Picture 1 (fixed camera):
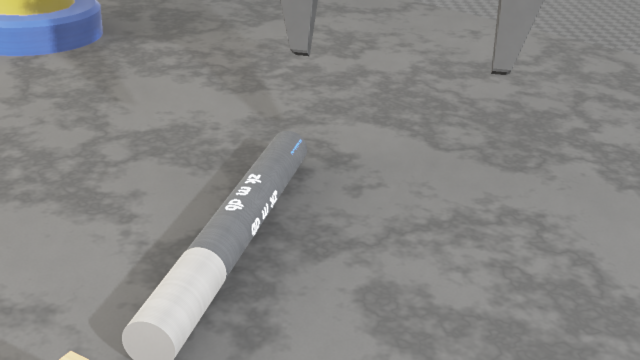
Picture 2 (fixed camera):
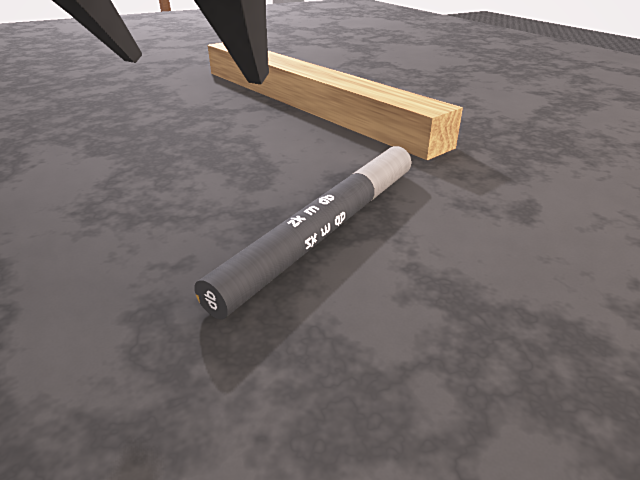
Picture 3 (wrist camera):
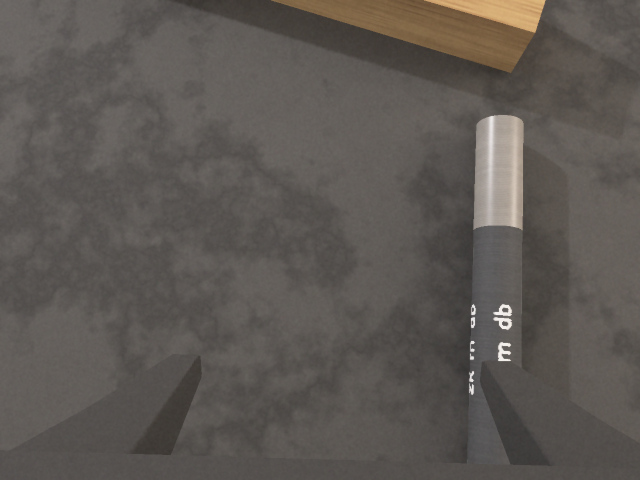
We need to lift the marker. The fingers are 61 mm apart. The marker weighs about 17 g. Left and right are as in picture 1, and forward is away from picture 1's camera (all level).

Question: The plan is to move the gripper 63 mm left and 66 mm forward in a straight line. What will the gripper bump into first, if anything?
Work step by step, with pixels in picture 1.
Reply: Path of the gripper's tip: (398, 63) to (230, 5)
Height above the table: 69 mm to 69 mm
Nothing is in the way.
Answer: Nothing
